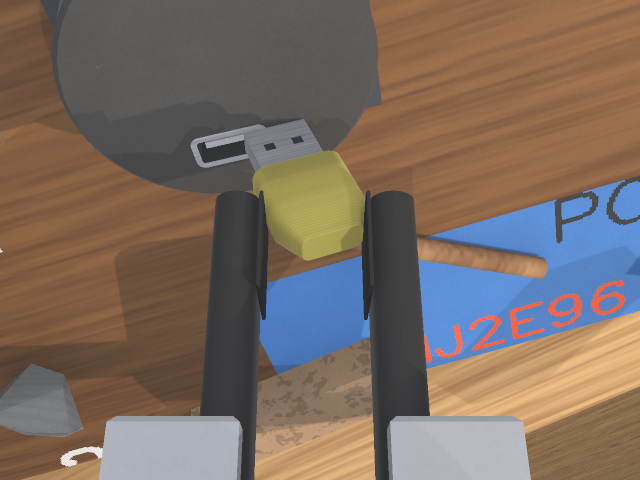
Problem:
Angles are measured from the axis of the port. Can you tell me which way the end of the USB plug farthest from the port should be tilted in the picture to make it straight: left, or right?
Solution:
Left
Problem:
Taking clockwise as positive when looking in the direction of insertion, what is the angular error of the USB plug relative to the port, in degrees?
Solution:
9.1°
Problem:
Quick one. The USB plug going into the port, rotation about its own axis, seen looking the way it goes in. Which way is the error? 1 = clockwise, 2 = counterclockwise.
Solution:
1
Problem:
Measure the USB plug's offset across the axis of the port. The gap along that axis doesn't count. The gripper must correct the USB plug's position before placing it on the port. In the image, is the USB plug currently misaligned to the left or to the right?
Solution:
To the right
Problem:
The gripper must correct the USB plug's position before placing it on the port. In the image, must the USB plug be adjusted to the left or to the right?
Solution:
To the left
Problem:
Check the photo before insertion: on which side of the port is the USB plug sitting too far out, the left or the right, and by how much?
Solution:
The right, 8.4 mm
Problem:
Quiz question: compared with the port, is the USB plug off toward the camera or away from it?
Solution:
Toward it
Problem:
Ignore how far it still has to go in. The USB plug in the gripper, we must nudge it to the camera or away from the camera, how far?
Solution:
Away from the camera, 2.7 mm.
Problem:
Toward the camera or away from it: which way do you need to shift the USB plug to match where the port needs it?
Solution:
Away
